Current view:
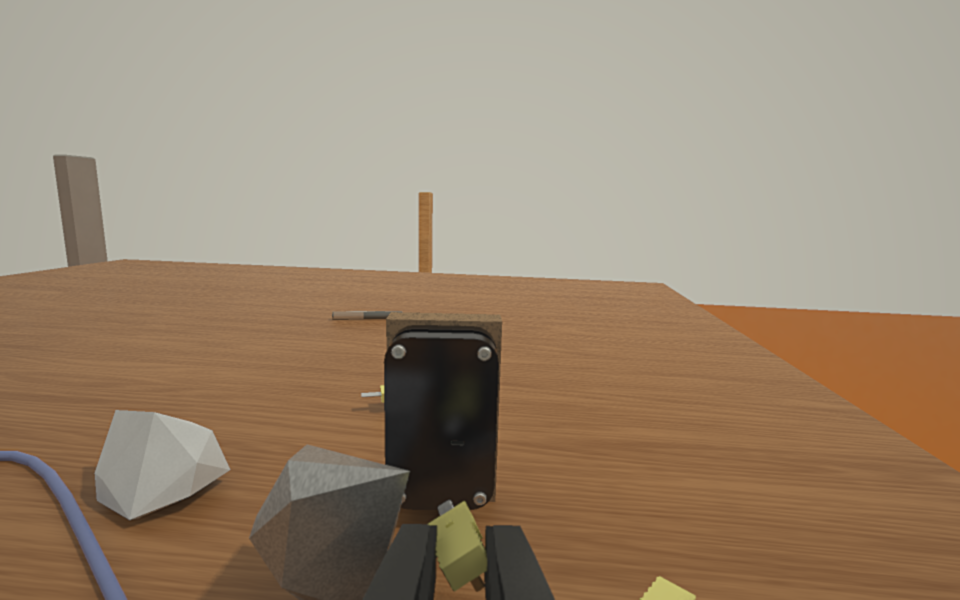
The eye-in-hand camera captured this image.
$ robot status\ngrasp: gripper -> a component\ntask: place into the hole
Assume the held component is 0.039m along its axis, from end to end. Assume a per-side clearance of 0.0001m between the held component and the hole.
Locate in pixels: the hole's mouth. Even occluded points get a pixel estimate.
(457, 442)
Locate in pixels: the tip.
(444, 504)
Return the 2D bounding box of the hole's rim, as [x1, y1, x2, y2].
[451, 441, 464, 444]
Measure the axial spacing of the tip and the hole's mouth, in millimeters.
26.1
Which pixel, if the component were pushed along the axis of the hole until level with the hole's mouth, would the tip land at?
(447, 463)
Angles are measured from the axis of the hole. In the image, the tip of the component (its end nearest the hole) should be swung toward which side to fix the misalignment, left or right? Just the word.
right
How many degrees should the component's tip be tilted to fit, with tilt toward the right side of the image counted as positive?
10°
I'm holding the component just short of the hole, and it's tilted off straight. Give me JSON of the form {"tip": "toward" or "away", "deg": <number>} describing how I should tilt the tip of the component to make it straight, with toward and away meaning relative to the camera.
{"tip": "toward", "deg": 12}
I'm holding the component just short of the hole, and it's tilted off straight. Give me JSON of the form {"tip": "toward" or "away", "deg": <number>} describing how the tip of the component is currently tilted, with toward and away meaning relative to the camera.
{"tip": "away", "deg": 12}
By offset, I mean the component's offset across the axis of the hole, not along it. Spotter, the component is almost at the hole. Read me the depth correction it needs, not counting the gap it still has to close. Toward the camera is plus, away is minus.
+8.8 mm
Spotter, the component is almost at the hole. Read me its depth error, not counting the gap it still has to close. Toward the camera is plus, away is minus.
-8.8 mm
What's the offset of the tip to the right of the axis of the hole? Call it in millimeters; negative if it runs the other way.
-3.3
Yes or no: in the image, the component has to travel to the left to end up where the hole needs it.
No
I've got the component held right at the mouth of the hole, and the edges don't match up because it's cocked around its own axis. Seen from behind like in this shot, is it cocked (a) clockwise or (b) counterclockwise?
b
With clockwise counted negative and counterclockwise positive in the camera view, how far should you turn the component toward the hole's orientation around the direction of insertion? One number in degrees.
-28°
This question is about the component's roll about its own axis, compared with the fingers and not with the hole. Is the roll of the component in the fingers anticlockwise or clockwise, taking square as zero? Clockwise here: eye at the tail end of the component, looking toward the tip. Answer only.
Anticlockwise
